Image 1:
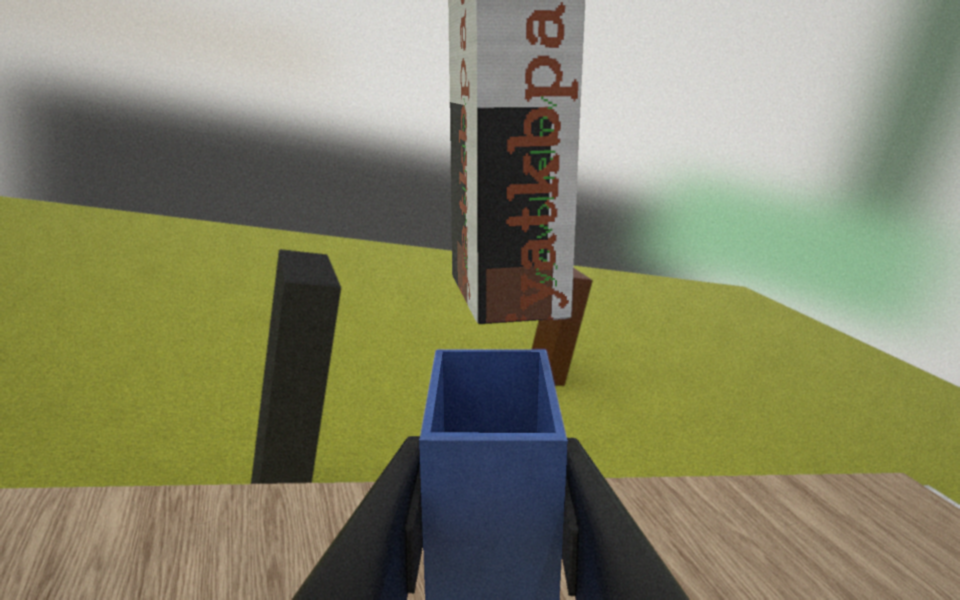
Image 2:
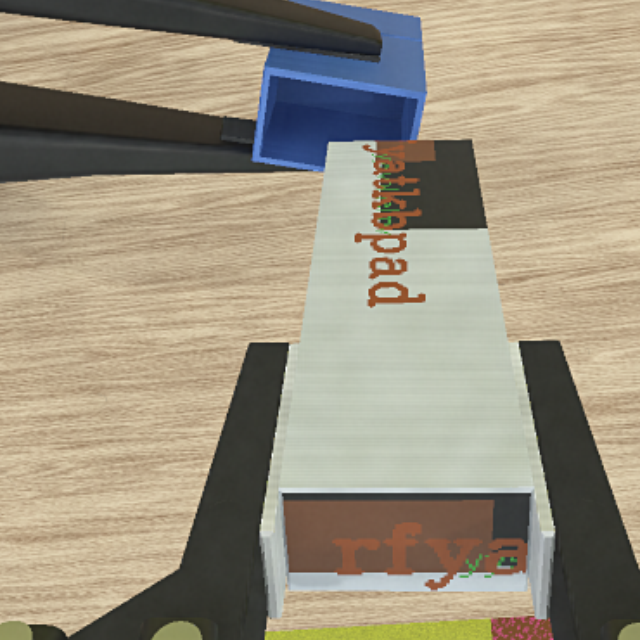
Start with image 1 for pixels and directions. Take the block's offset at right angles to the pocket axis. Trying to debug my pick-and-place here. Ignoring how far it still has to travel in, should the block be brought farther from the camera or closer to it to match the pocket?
Closer
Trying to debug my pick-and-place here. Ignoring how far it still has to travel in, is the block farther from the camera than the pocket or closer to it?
Farther
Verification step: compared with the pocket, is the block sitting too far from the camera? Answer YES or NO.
YES
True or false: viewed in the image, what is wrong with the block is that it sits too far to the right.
True
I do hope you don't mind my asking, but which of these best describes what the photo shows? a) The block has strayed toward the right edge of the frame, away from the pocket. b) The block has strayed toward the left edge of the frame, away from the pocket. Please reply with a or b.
a
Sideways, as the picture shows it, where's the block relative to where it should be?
Too far right
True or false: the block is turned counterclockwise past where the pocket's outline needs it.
True
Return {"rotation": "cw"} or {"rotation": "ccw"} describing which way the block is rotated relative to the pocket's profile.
{"rotation": "ccw"}
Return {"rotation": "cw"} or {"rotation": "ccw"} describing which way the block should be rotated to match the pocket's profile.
{"rotation": "cw"}
